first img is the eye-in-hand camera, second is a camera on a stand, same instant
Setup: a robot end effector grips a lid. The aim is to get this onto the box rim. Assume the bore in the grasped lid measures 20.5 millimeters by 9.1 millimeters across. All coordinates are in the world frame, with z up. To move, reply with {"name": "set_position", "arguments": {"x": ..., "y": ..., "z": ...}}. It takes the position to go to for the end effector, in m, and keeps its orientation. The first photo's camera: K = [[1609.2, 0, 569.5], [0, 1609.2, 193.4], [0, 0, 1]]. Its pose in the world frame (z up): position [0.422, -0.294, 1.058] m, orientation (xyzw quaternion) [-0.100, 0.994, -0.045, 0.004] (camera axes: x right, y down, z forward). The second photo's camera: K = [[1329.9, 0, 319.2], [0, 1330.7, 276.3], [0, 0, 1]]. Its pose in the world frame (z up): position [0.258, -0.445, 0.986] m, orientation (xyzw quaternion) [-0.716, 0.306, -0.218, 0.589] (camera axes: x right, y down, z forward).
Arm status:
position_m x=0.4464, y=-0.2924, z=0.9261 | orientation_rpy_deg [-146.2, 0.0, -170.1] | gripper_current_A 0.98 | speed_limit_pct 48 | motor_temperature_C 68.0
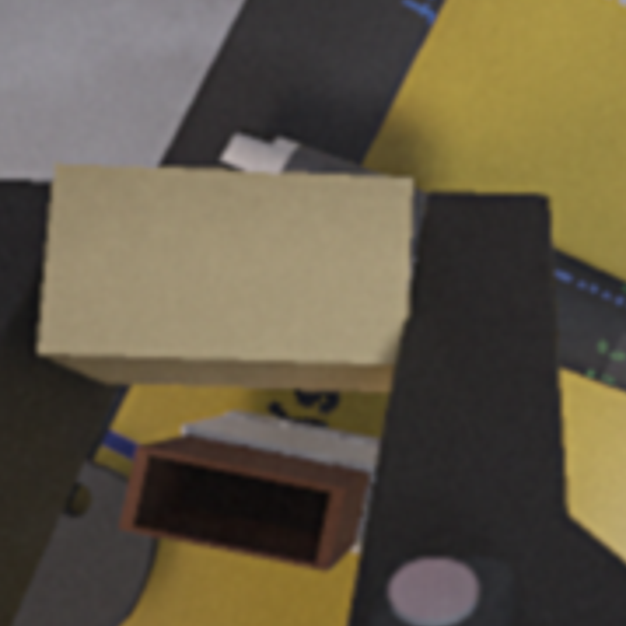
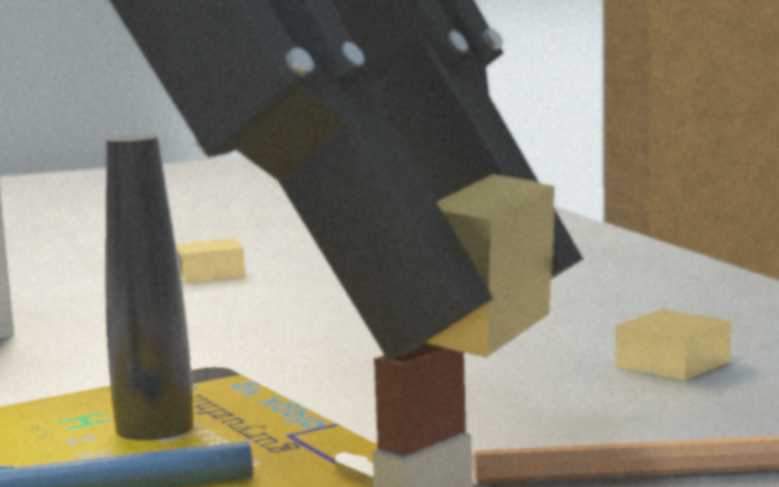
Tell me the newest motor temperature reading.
68.0 C

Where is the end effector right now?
x=0.4464, y=-0.2924, z=0.9261
